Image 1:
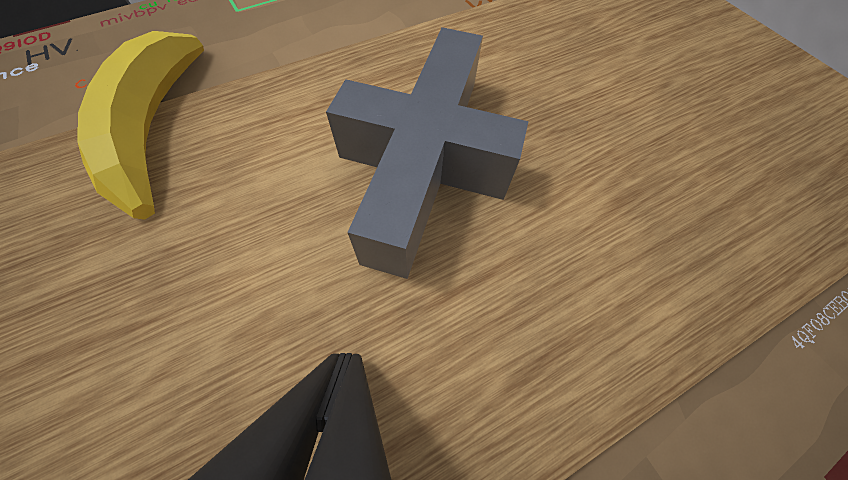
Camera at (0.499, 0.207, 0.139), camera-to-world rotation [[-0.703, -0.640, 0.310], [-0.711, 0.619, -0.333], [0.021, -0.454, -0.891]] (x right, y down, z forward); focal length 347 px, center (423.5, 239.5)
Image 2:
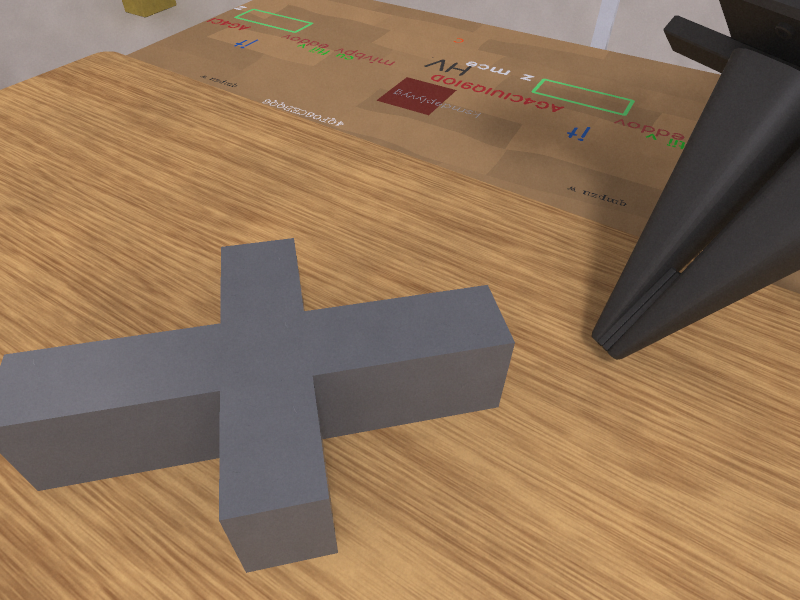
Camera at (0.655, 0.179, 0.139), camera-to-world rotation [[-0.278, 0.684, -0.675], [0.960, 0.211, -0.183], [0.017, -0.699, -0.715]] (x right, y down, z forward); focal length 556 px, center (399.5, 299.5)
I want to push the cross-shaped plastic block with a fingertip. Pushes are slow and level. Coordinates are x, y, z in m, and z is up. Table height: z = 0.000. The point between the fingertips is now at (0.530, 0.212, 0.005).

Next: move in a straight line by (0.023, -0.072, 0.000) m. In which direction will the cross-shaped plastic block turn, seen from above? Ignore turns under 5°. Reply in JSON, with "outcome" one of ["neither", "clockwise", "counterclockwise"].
{"outcome": "counterclockwise"}

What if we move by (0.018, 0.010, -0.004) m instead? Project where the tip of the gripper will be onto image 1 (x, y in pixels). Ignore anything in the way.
(298, 344)

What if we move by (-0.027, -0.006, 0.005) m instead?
(410, 403)
